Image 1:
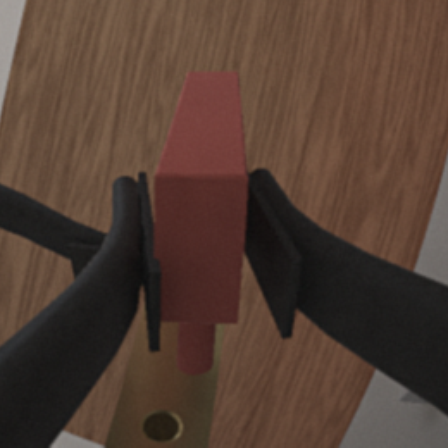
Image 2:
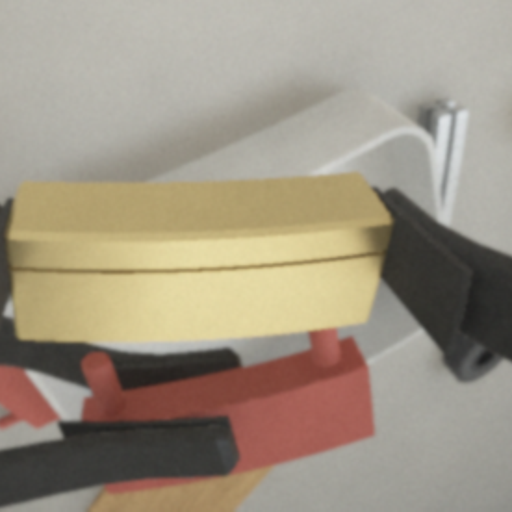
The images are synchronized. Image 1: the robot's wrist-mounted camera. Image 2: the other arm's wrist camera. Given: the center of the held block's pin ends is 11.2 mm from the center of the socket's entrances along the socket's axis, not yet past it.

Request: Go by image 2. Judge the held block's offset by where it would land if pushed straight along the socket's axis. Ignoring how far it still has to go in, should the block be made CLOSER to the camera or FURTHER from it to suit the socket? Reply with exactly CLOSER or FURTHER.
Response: CLOSER
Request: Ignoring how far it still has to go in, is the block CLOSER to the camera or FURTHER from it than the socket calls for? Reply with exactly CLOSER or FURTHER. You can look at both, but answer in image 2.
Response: FURTHER
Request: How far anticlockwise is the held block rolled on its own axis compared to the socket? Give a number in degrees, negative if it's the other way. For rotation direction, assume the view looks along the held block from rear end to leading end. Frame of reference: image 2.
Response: 1
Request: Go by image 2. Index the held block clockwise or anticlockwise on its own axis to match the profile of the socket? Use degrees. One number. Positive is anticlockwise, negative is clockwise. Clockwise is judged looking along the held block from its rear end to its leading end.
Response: -1
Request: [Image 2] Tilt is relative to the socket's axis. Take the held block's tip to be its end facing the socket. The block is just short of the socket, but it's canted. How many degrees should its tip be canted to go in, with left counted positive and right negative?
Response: -16°
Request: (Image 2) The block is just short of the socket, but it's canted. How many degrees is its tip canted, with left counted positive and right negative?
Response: +16°
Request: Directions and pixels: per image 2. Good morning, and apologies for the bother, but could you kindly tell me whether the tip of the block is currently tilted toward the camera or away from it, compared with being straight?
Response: Away
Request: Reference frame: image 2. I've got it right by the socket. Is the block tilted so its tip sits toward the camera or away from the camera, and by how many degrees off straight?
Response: Tip away from the camera, 6°
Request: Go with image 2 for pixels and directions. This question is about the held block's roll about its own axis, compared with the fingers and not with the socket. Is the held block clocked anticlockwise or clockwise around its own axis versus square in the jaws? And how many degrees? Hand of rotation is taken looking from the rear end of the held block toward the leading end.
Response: 11° clockwise
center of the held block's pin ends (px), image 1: [203, 292]
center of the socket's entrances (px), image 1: [180, 333]
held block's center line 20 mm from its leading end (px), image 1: [206, 207]
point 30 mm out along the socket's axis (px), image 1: [205, 239]
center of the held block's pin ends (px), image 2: [206, 337]
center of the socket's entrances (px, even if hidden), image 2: [193, 307]
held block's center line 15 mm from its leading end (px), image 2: [220, 387]
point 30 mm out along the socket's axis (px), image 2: [184, 402]
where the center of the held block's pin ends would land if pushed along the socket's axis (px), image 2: [210, 298]
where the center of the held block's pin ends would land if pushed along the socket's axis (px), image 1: [194, 323]
